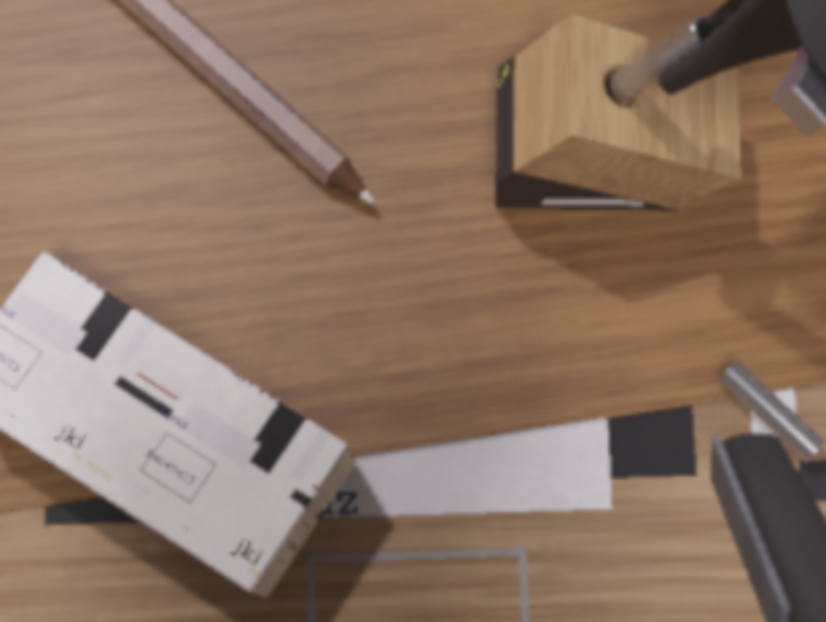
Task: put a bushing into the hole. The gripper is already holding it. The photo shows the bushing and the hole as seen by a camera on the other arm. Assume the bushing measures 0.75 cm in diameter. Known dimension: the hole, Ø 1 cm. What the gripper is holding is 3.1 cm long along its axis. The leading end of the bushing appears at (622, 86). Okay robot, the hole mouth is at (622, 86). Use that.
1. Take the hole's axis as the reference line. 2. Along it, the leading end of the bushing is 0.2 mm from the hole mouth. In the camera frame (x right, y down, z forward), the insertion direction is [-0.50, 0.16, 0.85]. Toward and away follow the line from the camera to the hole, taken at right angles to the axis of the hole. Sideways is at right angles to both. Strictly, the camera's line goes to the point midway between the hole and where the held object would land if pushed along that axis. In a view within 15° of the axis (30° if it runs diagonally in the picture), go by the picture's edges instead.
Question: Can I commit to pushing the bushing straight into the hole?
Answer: Yes. It's lined up and straight, so guide it straight in.
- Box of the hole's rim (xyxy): [605, 67, 638, 106]
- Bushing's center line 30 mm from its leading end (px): (703, 34)
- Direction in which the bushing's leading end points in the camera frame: [-0.50, 0.16, 0.85]
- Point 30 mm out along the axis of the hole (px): (703, 34)
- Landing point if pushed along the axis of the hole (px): (622, 86)
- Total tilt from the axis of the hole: 0.2°
